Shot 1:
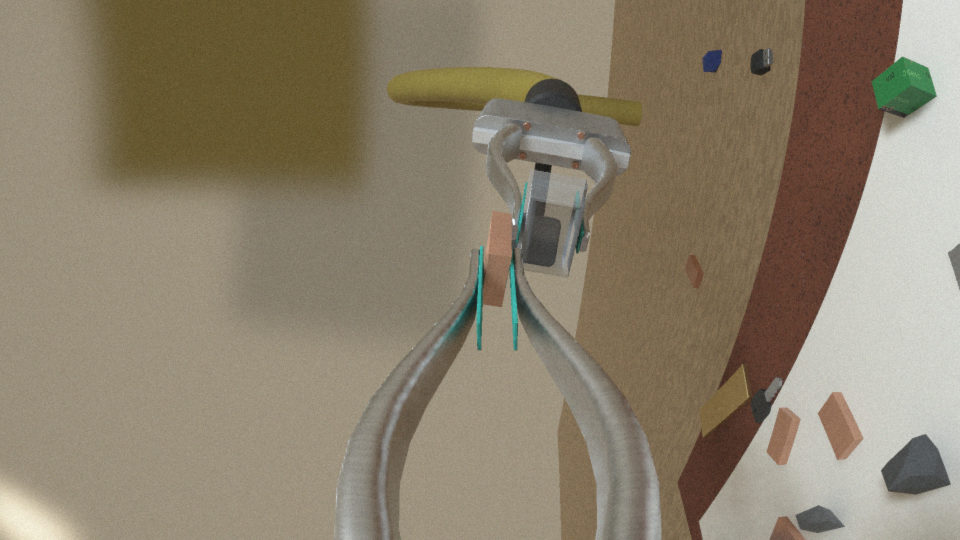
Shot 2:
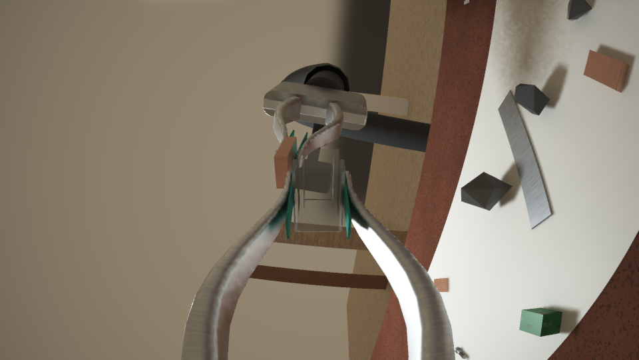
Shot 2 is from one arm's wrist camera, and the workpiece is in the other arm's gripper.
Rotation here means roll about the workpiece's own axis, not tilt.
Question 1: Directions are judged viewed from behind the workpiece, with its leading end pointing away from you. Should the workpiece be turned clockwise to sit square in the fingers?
no
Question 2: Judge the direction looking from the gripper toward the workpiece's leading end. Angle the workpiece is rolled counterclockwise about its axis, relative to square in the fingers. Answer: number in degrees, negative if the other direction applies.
-9.3
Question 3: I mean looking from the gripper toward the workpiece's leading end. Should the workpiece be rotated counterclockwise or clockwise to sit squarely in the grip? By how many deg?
9.3° counterclockwise
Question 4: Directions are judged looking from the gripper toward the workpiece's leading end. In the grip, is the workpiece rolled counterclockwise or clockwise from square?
clockwise
